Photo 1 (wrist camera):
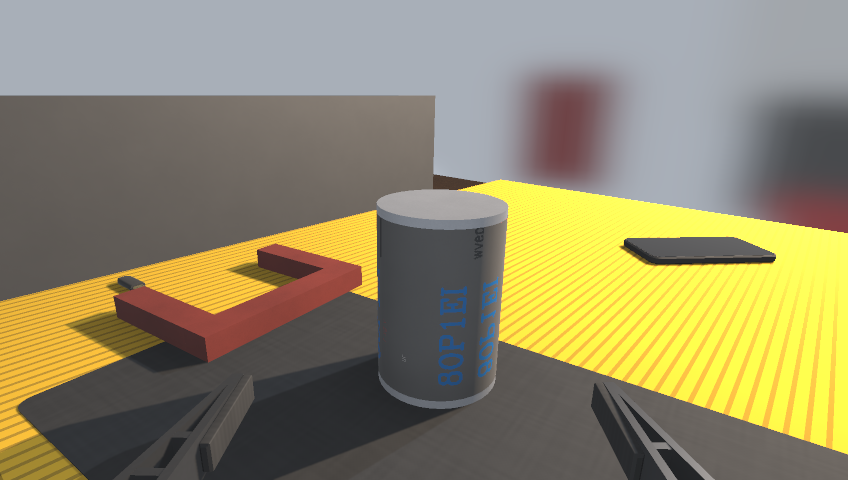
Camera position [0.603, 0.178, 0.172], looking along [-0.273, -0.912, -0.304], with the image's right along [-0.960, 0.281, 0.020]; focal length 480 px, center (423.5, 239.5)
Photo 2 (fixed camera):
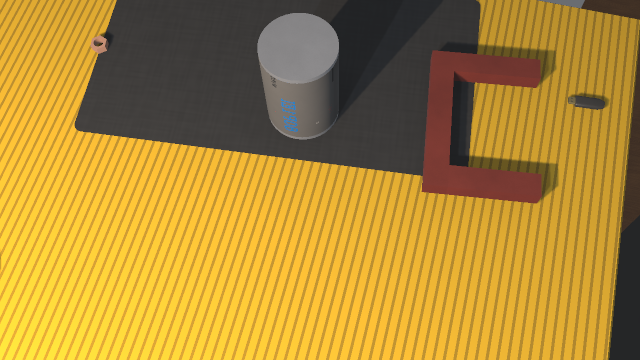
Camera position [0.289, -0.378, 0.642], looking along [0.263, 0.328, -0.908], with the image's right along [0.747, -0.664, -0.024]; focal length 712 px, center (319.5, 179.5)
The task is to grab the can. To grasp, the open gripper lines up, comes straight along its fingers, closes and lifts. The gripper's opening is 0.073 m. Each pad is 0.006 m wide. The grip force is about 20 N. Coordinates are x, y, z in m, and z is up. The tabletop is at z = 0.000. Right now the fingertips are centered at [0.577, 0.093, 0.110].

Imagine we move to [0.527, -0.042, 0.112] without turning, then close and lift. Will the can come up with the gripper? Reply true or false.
false
